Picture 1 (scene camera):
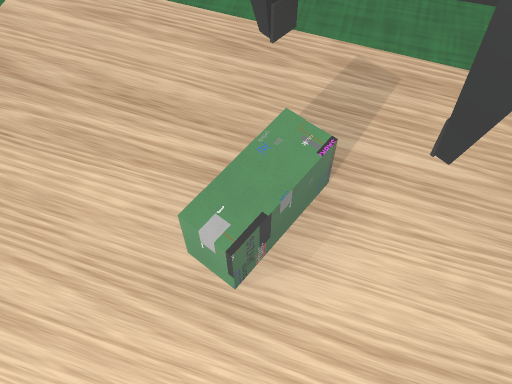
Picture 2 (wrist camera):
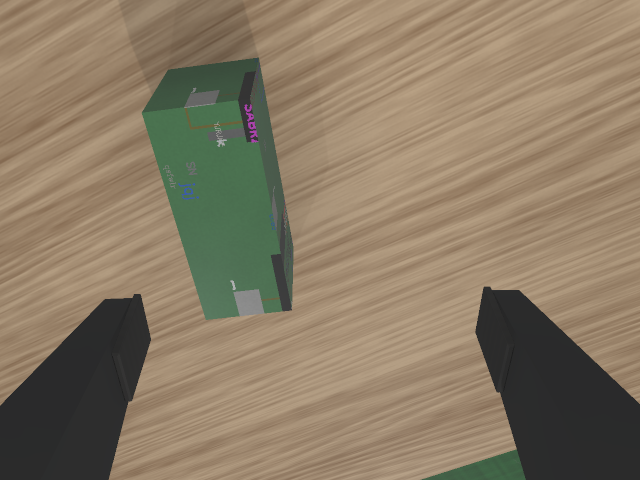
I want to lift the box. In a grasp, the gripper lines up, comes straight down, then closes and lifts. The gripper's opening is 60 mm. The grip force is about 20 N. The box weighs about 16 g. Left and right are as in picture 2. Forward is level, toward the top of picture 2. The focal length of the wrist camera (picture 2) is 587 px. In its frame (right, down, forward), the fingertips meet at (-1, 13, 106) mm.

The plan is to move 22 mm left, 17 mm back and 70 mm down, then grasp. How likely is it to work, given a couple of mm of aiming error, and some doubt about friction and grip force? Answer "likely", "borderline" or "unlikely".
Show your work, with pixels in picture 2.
Open fingertips: (133, 204) and (336, 200)
Their height above the table: 21 mm
Way in: clear.
The fingers overlap it by 13 mm from their tips.
Width at the pads: 27 mm
Once gripped, the pads press on it about 5° from head-on.
Weight: about 16 g
Center of mass: (231, 192), 1 mm horizontally from the middle of where it's gripped
The pads can hold that.
Answer: likely

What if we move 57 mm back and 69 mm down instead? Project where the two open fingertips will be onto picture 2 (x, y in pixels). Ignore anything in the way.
(221, 308) and (401, 304)

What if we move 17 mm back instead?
(160, 381) and (466, 373)

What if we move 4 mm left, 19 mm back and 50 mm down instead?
(186, 248) and (409, 244)

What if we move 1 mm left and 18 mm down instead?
(159, 257) and (450, 251)
